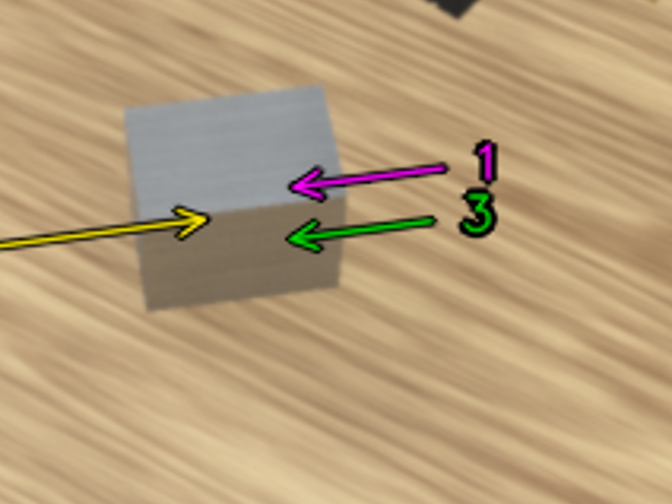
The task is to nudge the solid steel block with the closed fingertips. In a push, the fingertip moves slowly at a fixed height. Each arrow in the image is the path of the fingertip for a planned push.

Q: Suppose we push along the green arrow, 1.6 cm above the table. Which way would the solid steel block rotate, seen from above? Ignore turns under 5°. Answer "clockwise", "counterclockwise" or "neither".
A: clockwise
